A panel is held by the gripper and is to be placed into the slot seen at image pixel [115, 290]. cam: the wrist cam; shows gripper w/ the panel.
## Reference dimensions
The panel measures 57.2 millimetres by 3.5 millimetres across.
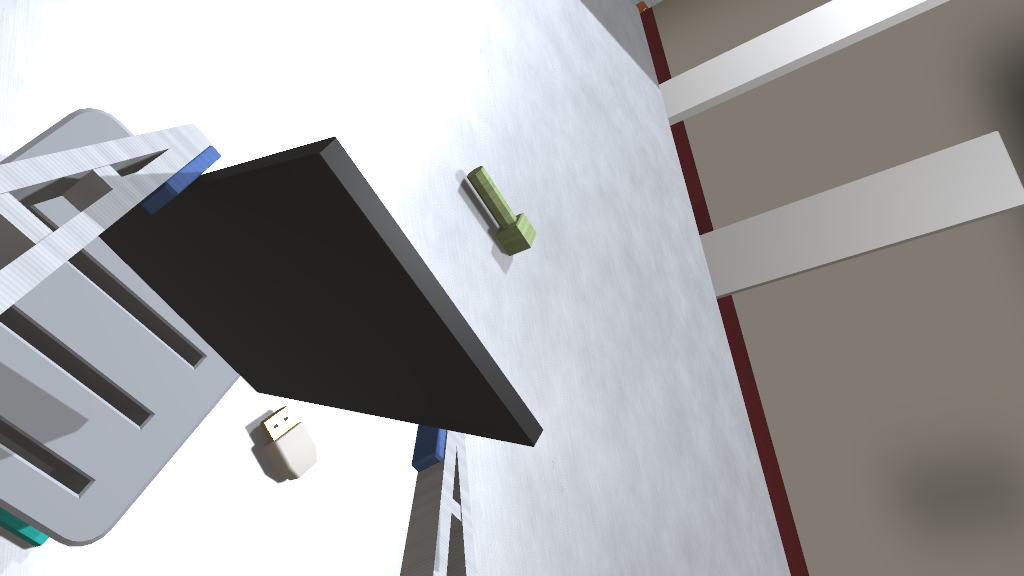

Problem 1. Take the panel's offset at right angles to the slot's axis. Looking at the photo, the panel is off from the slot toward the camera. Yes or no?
No
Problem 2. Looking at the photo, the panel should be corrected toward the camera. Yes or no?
Yes
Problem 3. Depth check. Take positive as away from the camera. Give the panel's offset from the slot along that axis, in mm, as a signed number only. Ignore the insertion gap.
+2.2
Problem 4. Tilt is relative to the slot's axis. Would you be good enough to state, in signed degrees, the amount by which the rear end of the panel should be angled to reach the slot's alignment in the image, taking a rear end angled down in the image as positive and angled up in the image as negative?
-5.7°
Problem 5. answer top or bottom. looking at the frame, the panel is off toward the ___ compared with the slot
bottom
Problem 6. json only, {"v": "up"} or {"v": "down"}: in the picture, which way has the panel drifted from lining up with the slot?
{"v": "down"}
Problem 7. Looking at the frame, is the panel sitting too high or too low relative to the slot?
Too low
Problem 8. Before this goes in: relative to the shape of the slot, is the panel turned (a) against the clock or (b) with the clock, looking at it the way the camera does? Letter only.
b
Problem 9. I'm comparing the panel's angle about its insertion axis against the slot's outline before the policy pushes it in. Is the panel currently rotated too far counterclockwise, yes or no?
No.
